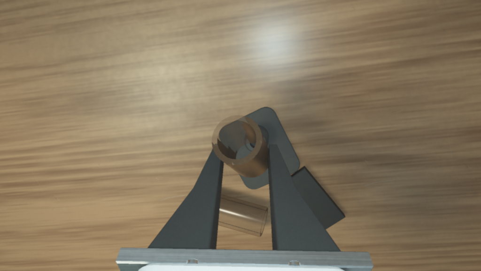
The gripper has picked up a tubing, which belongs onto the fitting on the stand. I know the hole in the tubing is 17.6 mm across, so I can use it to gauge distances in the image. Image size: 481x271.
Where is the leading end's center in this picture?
x=251, y=157

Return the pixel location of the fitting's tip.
x=255, y=142

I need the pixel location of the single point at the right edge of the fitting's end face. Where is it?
x=265, y=144

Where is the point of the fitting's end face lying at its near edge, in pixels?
x=257, y=133

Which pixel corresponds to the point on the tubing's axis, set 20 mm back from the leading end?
x=245, y=150

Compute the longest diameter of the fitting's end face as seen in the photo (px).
20

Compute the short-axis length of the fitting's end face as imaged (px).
19

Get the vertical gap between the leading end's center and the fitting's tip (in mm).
35

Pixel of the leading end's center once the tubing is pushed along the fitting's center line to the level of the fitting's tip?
x=254, y=140

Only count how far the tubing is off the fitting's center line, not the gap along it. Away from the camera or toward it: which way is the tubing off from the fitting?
toward

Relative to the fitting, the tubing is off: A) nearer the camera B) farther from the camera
A

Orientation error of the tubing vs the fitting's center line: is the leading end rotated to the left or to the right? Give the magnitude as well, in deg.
10° right

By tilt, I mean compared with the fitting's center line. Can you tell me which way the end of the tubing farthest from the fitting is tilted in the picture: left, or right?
Left

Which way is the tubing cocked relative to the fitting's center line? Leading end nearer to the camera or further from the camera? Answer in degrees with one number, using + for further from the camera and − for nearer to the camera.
29

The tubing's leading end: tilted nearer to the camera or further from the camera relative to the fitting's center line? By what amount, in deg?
29° further
